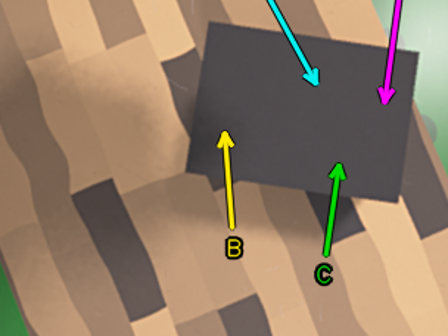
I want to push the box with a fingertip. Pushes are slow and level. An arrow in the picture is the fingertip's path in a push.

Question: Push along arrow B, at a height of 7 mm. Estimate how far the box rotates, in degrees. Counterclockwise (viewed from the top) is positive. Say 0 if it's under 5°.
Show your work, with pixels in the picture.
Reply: The push goes from (232, 227) to (224, 133).
In the picture, it goes mostly up.
The center of mass is at (303, 121). Projected to the push's height, it's at (303, 127).
The push's line passes left of the center of mass.
Pushing up, left of the center of mass, turns it clockwise.
Answer: -35
